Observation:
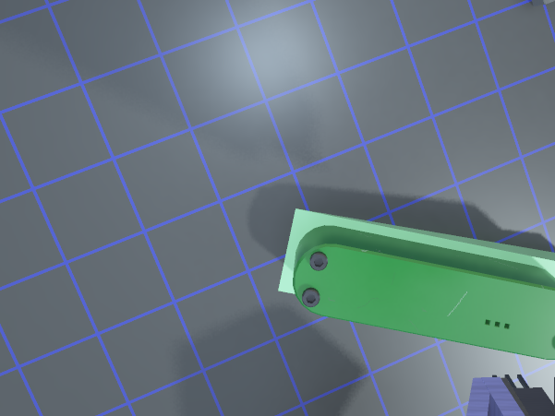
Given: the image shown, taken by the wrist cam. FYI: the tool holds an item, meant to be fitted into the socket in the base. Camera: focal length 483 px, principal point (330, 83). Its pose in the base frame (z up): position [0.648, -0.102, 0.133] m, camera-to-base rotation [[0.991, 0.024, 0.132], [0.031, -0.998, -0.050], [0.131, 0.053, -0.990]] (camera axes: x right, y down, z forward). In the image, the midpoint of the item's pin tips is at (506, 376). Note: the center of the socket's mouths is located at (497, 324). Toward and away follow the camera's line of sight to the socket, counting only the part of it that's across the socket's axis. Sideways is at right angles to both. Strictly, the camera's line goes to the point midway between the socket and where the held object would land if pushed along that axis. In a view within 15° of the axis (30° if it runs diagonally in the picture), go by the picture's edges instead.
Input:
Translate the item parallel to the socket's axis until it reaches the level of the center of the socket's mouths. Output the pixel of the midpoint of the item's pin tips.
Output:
(469, 315)
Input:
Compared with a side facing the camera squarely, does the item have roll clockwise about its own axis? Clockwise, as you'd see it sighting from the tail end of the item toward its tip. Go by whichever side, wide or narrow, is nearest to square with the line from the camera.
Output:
yes
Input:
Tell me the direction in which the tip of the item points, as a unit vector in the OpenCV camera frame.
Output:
[-0.03, -0.03, 1.00]
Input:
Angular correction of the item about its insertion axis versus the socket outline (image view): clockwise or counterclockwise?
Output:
clockwise
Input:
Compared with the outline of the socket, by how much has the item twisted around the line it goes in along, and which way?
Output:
Anticlockwise, 12°.
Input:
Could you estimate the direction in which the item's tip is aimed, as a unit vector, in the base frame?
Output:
[0.10, -0.02, -0.99]
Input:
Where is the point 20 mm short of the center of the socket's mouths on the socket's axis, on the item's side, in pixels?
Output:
(532, 374)
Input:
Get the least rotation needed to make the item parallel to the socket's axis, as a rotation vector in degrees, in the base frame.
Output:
[0, 0, 0]
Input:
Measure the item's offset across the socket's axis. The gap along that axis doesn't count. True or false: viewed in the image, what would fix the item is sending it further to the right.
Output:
True
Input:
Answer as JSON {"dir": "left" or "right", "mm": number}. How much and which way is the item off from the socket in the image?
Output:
{"dir": "left", "mm": 5}
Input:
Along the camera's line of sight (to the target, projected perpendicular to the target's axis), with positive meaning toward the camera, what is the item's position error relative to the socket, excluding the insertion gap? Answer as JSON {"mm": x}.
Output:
{"mm": 6}
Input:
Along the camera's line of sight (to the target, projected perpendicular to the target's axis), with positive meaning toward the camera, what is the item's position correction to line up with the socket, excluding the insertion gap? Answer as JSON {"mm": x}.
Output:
{"mm": -6}
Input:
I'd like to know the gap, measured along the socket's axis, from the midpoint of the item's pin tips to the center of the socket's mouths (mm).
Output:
24 mm
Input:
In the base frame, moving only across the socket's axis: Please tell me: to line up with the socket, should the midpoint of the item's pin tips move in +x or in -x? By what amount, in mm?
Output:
+x, 7 mm
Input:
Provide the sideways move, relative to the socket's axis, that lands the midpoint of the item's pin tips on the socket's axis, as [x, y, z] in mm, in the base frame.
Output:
[7.3, -2.2, 0.8]
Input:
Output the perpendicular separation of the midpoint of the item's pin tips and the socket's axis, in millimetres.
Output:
8 mm
